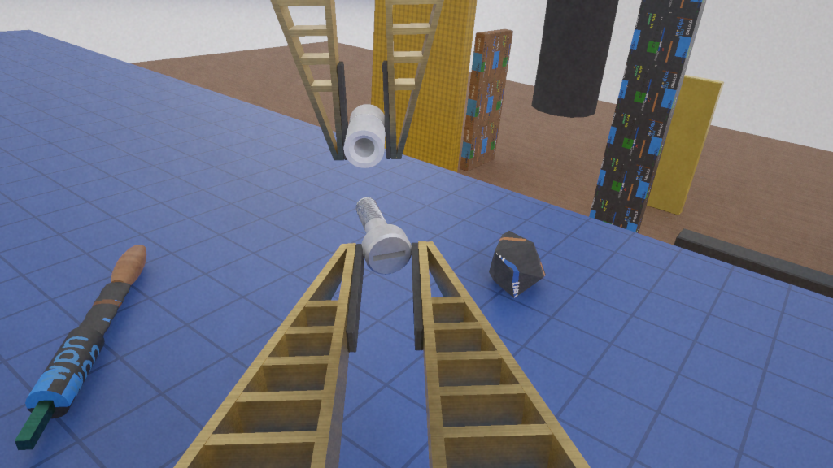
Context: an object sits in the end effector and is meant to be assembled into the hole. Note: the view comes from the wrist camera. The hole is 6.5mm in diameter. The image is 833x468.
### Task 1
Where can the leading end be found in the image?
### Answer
[366, 206]

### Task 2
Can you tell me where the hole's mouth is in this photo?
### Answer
[364, 149]

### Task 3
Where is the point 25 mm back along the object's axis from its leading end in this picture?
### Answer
[389, 255]

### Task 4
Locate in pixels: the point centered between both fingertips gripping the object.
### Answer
[387, 252]

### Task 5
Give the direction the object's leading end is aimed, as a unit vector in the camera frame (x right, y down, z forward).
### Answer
[-0.29, -0.50, 0.81]

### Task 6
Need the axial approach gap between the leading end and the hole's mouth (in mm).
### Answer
29.2 mm

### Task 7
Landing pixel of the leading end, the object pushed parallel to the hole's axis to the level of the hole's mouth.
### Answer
[370, 162]

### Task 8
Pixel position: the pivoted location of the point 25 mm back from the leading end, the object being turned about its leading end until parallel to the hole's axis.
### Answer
[360, 257]

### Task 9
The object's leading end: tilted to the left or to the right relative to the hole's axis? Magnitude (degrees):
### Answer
Left, 15°

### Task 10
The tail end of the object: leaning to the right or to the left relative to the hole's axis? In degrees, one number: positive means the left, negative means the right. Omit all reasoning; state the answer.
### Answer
-15

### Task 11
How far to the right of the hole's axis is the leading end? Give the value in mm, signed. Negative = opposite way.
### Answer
2.5

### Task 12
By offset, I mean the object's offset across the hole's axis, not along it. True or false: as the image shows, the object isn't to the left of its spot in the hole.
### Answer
True

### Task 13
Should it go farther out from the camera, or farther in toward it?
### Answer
Farther in toward the camera, 4.0 mm.

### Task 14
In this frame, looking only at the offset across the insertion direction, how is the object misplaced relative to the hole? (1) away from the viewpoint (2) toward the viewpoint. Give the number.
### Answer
1
